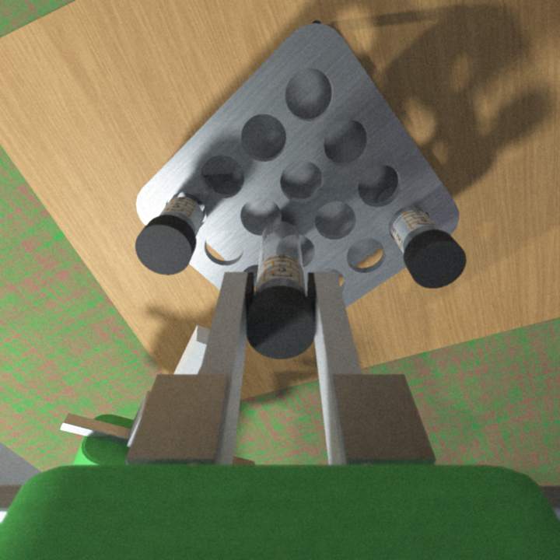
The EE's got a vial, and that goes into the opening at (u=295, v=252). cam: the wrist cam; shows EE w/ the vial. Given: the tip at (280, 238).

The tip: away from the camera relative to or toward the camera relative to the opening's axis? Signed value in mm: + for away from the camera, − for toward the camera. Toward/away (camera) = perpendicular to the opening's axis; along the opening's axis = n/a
-13.1
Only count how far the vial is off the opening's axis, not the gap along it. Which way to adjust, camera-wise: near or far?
Far.
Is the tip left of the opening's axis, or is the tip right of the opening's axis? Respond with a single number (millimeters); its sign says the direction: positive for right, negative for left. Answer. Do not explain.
-8.1
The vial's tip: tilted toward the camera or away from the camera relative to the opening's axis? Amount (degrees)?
Away, 1°
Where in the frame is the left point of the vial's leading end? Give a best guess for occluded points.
(263, 239)
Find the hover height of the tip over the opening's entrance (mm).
8.2 mm
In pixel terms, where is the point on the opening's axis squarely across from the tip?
(295, 258)
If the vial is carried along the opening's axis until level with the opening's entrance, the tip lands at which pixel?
(280, 232)
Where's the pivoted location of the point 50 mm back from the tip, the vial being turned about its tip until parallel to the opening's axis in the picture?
(280, 286)
